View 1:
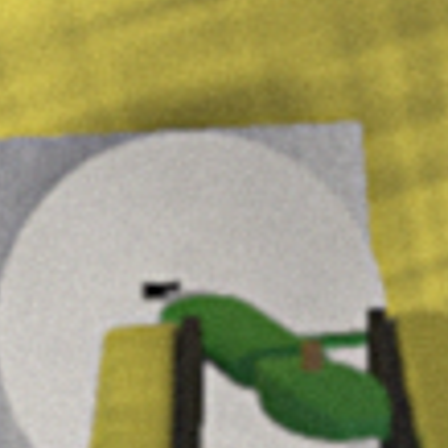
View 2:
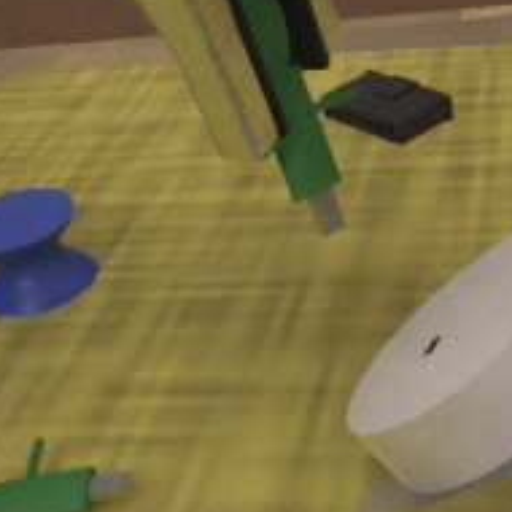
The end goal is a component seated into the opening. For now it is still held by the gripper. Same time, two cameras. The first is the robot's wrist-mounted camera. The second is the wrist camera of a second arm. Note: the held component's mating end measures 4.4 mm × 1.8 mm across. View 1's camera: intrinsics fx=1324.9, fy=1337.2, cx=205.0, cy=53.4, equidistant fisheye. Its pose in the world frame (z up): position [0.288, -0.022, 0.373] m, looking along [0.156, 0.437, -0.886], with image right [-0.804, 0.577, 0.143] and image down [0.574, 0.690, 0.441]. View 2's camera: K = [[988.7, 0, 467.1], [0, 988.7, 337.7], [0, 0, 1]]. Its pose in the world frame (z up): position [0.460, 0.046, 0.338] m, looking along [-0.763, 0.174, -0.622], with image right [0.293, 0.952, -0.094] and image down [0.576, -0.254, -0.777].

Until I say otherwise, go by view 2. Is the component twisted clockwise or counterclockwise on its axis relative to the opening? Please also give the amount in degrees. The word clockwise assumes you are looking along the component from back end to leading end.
Can't tell exactly from this view: somewhere between 26° clockwise and 3° counterclockwise. A closer look or another angle would help.

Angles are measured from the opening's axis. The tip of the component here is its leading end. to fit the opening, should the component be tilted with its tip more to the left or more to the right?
right

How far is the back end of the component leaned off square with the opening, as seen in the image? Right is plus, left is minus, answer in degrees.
22°

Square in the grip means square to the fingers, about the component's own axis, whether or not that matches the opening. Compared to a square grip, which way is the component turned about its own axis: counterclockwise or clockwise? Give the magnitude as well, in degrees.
Unclear from this view: somewhere between 15° clockwise and 14° counterclockwise. I'd look again from closer, or from another side.
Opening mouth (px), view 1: (160, 291)
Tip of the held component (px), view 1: (184, 297)
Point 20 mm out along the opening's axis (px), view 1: (178, 287)
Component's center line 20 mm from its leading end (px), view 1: (257, 352)
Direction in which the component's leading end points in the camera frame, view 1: [-0.37, -0.10, 0.92]
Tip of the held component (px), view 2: (334, 231)
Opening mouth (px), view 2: (432, 345)
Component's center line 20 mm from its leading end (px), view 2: (286, 107)
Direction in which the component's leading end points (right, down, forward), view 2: [0.32, 0.90, 0.30]
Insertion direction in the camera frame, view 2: [0.64, 0.71, 0.30]
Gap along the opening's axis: 25 mm
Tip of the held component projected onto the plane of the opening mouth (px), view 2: (437, 343)
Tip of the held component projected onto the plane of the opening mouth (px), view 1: (161, 300)
